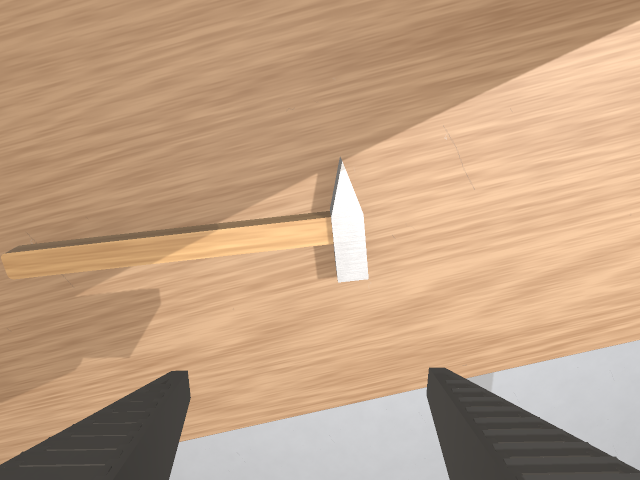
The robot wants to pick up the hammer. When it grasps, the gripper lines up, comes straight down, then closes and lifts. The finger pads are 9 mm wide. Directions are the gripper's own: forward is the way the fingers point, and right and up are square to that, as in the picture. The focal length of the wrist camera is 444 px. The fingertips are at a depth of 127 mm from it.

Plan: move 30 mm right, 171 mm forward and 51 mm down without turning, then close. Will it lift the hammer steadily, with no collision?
No.

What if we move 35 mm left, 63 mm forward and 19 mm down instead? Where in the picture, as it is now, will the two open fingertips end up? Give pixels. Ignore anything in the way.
(148, 329) and (307, 328)

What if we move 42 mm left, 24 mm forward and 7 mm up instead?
(76, 322) and (283, 320)

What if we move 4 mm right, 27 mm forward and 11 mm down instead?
(224, 361) and (417, 358)

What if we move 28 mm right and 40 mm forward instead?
(291, 314) and (472, 312)

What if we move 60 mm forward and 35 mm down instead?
(231, 363) and (386, 361)

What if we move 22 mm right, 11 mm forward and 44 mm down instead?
(275, 472) and (473, 468)
